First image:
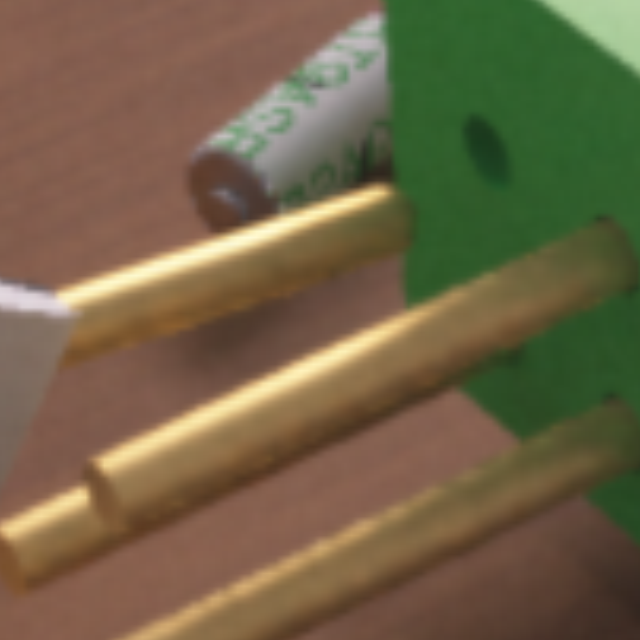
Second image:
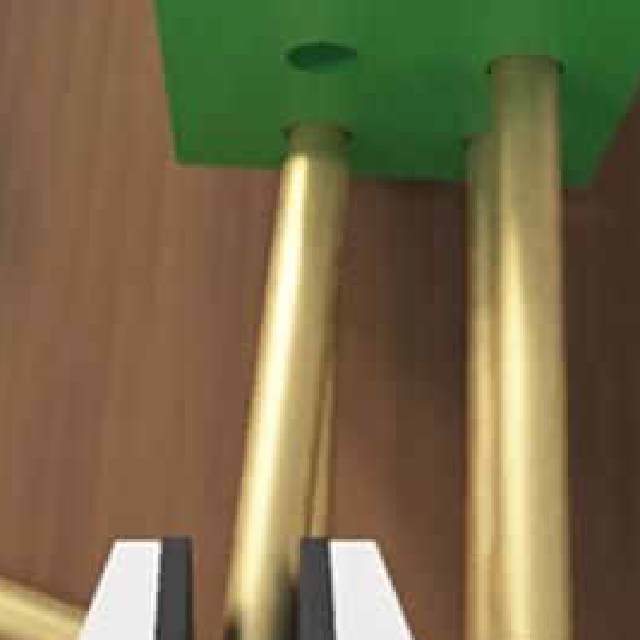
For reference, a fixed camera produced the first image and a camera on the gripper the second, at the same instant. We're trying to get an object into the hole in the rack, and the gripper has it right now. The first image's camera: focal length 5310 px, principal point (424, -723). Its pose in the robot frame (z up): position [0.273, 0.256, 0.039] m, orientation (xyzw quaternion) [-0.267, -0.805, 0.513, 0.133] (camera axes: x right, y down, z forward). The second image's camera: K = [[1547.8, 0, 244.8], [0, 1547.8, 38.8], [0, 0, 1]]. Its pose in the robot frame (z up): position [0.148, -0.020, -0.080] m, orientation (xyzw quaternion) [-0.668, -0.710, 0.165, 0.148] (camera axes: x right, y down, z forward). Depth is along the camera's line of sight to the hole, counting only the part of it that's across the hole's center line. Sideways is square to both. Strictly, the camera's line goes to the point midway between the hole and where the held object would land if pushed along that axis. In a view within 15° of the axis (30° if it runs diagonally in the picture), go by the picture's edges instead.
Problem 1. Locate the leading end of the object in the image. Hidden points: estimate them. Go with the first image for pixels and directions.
(413, 212)

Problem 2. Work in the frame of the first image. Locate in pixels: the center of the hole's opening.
(487, 153)

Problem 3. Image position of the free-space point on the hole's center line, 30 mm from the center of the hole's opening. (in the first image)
(145, 309)

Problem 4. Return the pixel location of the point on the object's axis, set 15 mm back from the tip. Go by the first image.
(235, 272)

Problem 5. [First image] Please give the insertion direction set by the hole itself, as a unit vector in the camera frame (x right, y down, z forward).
[0.82, -0.29, 0.49]

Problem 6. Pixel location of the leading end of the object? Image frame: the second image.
(318, 148)

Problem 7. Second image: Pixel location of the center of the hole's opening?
(324, 58)

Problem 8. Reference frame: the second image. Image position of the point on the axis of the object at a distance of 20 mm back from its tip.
(289, 392)

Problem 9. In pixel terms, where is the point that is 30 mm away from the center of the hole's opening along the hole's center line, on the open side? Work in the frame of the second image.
(306, 436)

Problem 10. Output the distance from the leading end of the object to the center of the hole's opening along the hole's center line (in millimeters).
7

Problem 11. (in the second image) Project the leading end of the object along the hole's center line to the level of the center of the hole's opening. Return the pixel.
(322, 70)

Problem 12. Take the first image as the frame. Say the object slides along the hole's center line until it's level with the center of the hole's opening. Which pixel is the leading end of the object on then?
(488, 177)

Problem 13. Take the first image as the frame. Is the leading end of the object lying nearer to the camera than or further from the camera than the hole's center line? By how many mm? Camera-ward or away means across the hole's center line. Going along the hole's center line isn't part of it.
2 mm further

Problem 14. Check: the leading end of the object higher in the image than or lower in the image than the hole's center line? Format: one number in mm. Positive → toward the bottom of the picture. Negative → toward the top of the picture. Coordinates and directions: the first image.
2

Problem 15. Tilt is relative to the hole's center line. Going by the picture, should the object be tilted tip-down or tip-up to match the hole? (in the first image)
tip-up
